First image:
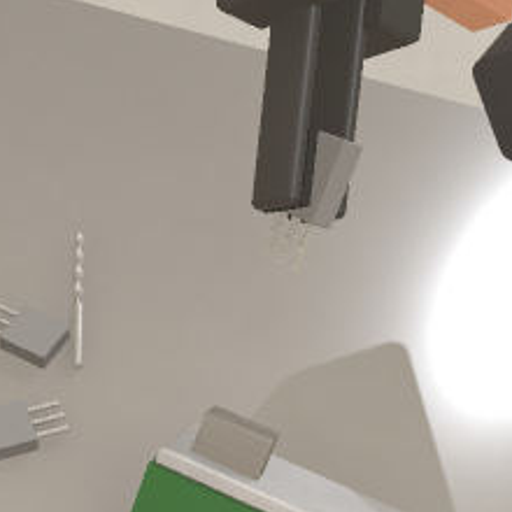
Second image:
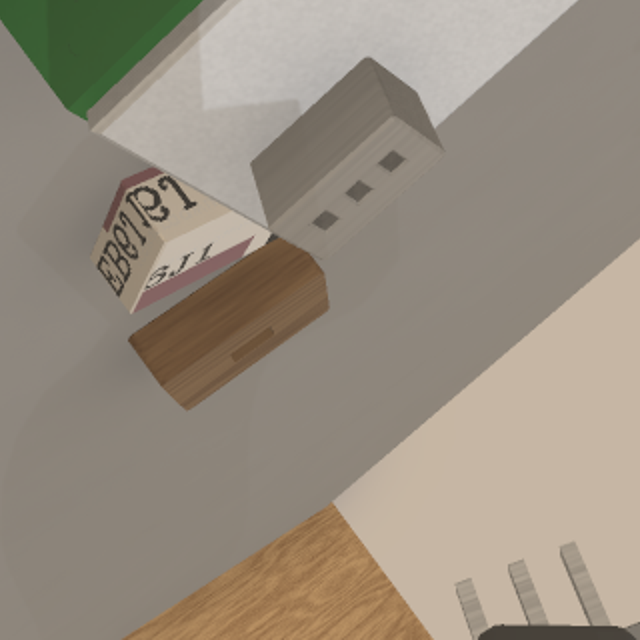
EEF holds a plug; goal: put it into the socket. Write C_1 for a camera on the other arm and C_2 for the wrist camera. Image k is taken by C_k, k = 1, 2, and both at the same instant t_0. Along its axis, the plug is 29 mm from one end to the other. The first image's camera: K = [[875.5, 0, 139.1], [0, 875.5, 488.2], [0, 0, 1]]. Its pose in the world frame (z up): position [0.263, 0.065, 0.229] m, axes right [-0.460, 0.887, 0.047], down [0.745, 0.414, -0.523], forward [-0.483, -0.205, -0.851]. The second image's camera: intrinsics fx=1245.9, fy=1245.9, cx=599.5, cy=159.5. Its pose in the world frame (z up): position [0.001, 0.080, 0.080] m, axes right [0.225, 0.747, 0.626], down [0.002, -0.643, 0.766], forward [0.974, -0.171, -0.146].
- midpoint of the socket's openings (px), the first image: (243, 422)
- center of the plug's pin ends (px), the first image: (279, 261)
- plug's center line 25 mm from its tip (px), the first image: (322, 151)
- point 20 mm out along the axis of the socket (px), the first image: (271, 351)
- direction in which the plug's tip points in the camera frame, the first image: [-0.31, 0.86, 0.41]
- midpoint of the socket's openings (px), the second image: (359, 193)
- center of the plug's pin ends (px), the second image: (516, 566)
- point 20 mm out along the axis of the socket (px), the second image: (408, 322)
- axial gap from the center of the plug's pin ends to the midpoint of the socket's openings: 42.3 mm
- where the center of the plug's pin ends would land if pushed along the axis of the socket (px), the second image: (396, 258)
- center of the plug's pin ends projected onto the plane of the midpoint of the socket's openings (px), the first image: (216, 425)

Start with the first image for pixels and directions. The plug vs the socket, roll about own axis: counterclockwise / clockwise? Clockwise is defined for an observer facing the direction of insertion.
clockwise

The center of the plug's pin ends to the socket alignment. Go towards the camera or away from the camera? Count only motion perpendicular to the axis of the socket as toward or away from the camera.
away

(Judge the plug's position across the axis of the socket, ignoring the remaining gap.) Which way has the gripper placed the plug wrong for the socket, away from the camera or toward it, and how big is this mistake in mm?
Toward the camera, 10.2 mm.

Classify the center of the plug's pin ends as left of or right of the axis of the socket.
left

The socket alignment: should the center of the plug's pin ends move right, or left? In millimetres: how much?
right, 6.1 mm
